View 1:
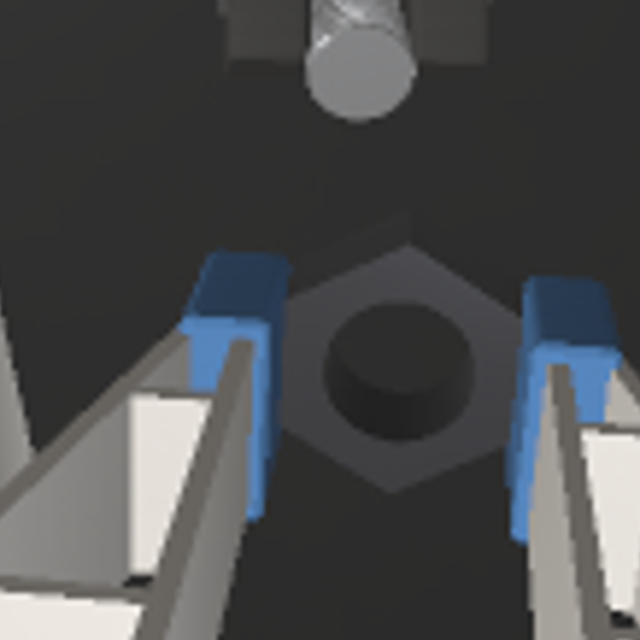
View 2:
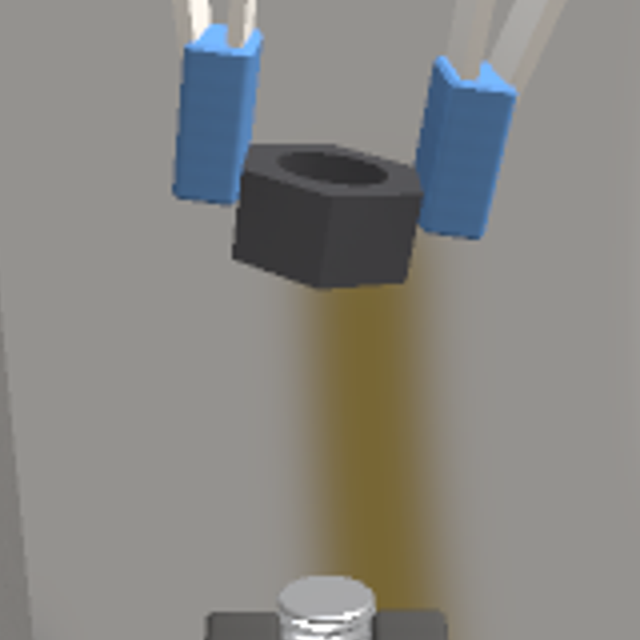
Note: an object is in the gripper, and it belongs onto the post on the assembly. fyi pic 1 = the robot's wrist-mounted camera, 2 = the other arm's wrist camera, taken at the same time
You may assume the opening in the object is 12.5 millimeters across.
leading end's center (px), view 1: (403, 327)
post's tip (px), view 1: (361, 74)
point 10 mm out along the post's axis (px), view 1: (371, 119)
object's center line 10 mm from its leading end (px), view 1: (399, 372)
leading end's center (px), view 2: (319, 255)
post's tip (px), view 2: (325, 595)
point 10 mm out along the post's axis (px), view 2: (324, 515)
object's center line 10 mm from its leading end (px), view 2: (332, 169)
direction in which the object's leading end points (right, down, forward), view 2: [-0.13, 0.89, 0.44]
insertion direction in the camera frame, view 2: [0.03, 0.98, 0.21]
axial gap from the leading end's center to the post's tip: 40.1 mm
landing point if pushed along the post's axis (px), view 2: (325, 580)
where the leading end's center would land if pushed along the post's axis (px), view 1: (359, 107)
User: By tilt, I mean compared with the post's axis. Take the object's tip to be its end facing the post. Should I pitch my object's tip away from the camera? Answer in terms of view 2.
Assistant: No.
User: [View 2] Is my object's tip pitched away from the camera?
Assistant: Yes.
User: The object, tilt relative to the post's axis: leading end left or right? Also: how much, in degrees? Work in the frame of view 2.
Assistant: left, 9°
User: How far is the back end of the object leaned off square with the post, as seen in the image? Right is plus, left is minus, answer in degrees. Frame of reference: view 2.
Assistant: 9°
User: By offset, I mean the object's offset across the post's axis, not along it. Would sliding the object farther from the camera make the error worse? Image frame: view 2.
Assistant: Yes
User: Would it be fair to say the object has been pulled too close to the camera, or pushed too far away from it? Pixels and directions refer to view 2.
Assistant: pushed
